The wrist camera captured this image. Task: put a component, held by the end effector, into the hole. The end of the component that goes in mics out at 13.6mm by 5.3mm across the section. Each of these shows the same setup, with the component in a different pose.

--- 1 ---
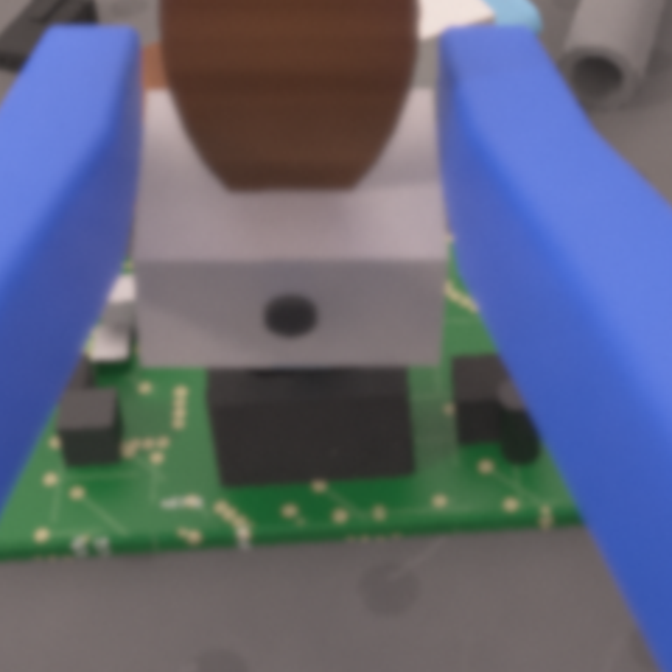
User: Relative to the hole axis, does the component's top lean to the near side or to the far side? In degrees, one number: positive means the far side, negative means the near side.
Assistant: -7

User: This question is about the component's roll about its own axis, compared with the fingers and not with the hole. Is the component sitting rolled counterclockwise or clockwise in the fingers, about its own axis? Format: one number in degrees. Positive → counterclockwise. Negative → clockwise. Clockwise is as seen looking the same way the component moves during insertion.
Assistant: 0

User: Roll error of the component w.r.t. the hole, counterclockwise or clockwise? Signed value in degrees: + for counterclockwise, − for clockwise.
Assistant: 0
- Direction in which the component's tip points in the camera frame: [0.00, 0.77, 0.63]

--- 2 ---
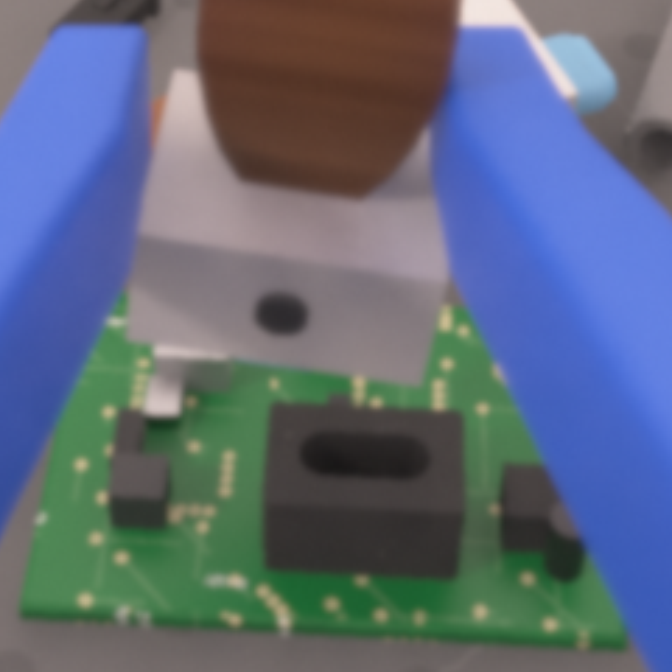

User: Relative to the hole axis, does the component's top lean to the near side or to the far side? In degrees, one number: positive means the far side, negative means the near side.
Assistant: 0

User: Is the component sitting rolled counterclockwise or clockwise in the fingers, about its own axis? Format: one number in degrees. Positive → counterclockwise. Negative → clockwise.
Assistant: -6

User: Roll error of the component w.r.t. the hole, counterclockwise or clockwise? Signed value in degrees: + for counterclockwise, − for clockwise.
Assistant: -3
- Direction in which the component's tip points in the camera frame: [-0.12, 0.77, 0.63]

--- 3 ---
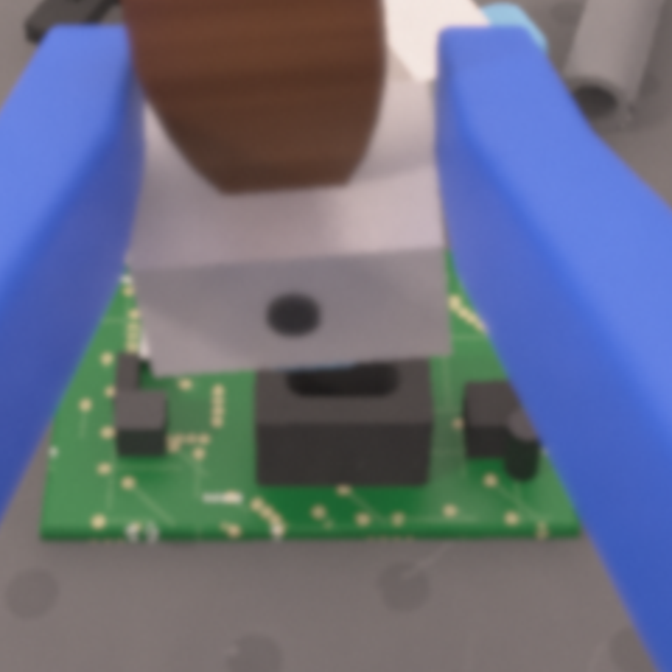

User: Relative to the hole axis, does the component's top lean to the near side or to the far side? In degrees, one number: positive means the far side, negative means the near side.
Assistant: 0

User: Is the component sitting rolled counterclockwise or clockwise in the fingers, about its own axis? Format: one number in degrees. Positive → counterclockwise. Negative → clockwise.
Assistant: 0

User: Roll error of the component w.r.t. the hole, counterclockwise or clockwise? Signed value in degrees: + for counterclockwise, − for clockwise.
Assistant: 0
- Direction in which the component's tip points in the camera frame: [0.10, 0.78, 0.62]

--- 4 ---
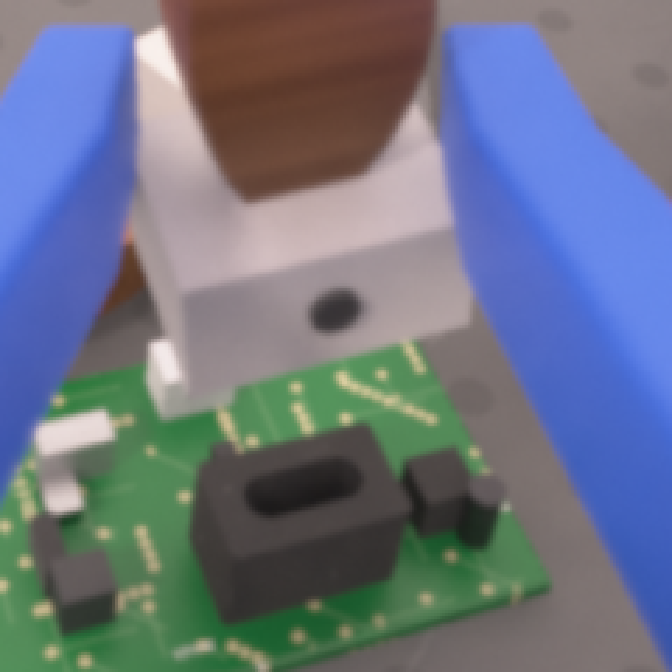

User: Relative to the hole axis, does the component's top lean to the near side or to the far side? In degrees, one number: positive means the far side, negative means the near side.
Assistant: -3

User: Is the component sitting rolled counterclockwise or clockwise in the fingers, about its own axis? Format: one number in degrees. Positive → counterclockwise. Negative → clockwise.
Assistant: 18

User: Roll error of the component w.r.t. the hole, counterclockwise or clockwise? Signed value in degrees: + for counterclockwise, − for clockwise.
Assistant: -3
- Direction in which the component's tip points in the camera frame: [0.00, 0.77, 0.63]

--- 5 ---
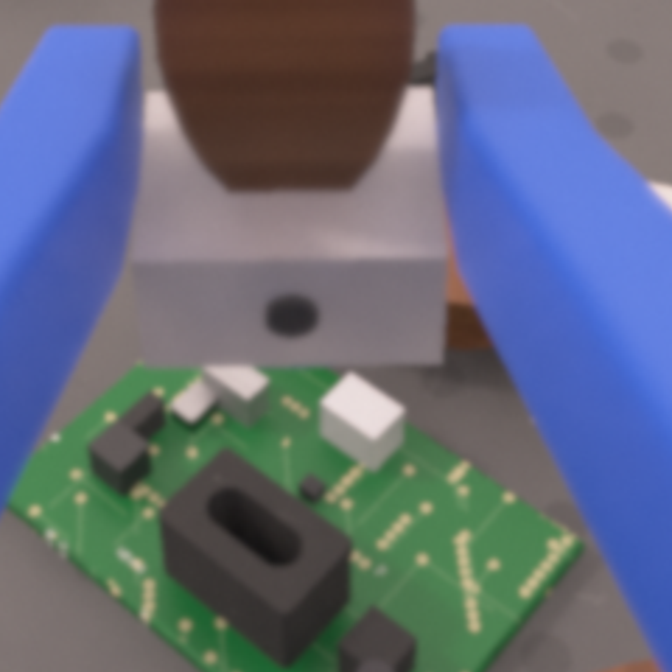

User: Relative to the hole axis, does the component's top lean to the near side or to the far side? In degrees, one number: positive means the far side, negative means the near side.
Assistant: 0

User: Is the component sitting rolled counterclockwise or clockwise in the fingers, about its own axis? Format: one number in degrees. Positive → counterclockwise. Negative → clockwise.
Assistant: 0

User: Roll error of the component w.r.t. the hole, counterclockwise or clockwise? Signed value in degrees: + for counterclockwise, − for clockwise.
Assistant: 41
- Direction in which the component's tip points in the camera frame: [0.01, 0.78, 0.63]

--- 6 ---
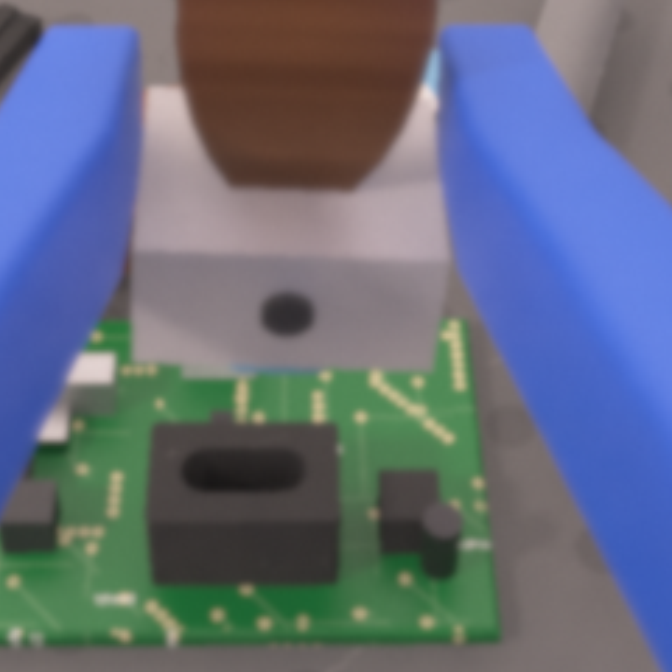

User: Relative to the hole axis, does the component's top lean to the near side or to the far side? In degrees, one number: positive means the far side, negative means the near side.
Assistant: 2

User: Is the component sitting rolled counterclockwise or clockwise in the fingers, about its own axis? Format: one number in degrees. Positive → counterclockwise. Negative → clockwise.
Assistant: 0

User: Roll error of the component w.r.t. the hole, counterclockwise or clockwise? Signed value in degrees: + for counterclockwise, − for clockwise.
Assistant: 0
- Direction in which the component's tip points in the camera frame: [-0.06, 0.80, 0.60]

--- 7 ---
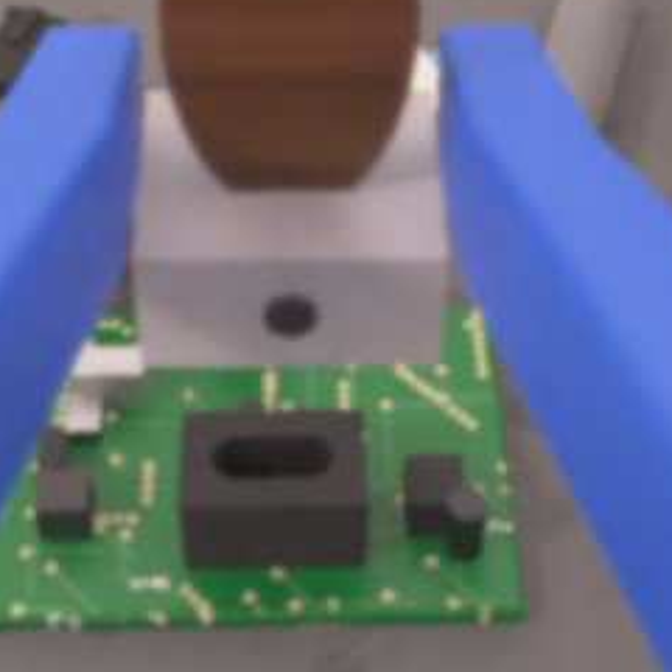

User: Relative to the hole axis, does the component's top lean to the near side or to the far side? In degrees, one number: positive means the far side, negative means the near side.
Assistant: 0

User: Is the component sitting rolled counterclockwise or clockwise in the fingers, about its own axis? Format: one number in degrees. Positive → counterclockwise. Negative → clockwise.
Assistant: 0

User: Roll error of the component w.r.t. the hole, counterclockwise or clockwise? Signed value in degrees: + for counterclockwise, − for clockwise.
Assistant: 0
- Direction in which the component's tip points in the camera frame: [0.00, 0.77, 0.63]

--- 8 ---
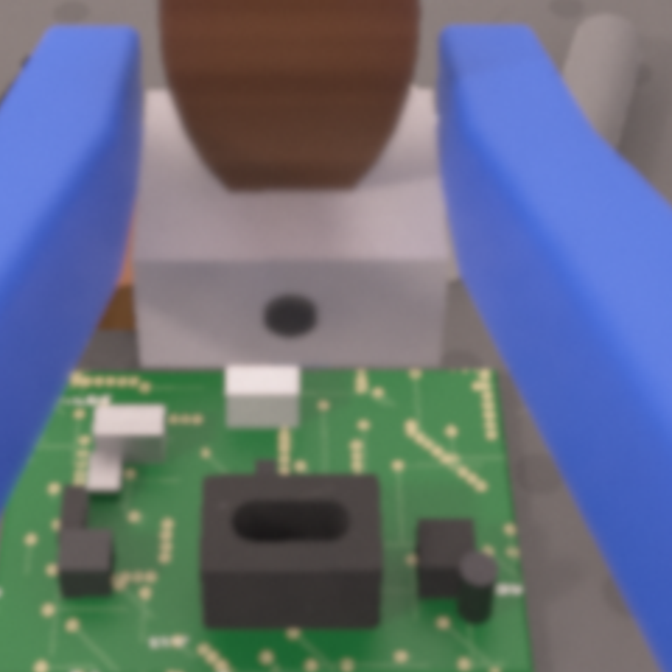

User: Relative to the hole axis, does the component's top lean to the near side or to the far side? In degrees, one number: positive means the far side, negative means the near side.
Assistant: 0

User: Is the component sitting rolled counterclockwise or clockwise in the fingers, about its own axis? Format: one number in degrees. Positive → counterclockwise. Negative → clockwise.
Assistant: 0

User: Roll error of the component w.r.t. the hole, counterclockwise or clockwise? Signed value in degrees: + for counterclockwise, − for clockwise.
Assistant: 0
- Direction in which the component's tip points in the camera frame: [0.00, 0.77, 0.63]
